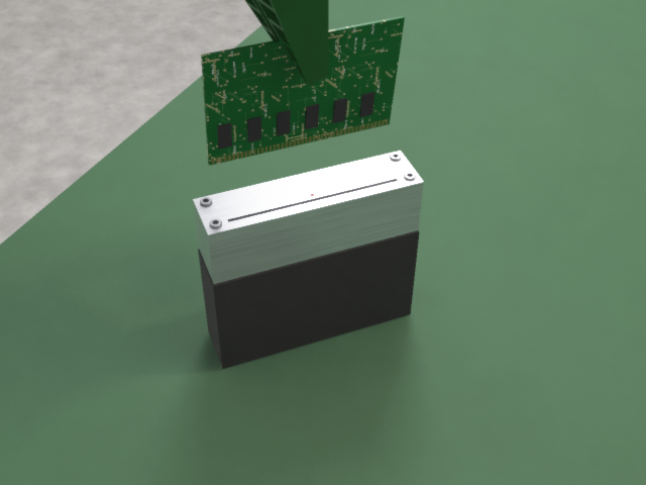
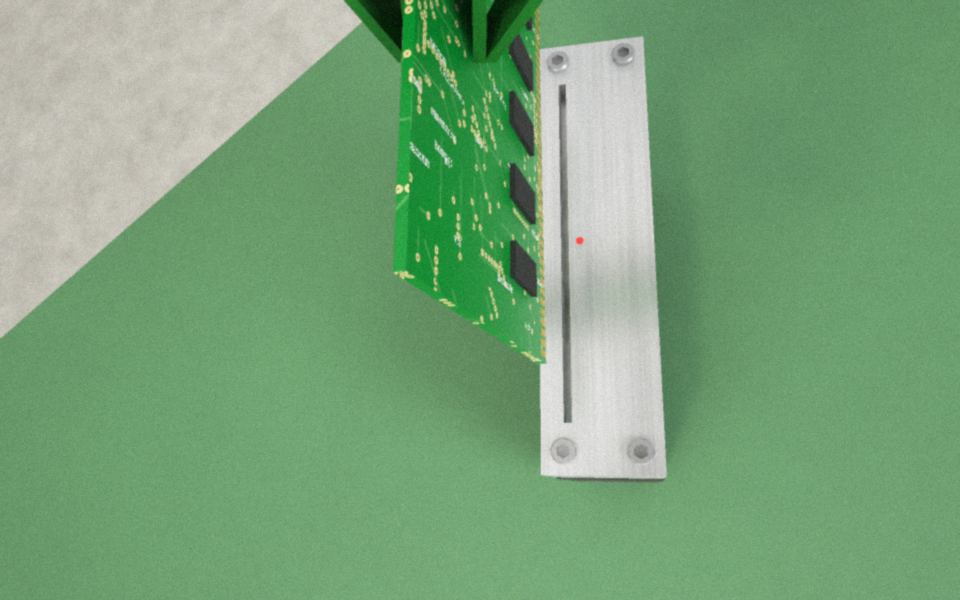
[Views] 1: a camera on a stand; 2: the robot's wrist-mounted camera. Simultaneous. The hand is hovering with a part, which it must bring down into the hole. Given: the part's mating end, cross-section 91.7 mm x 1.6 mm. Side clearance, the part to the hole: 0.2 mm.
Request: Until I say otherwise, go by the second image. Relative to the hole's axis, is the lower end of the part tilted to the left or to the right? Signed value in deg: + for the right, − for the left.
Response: +6

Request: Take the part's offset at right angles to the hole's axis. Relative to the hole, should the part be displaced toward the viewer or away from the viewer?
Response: Toward the viewer

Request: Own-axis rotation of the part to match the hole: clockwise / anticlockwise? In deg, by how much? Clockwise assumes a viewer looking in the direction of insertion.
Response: clockwise, 1 degree
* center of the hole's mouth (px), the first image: (314, 199)
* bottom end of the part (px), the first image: (301, 143)
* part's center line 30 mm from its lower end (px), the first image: (303, 94)
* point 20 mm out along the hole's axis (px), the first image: (314, 168)
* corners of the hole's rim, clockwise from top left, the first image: (230, 218), (393, 179), (394, 181), (232, 221)
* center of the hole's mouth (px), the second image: (564, 241)
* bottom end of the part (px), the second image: (538, 146)
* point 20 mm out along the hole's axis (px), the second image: (555, 212)
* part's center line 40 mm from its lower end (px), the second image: (471, 29)
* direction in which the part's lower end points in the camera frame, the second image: [0.34, 0.25, 0.91]
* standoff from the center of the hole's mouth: 38 mm
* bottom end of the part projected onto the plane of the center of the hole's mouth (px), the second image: (559, 215)
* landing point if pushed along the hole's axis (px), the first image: (302, 204)

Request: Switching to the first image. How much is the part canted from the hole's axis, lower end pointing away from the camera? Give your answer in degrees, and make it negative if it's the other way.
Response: +6
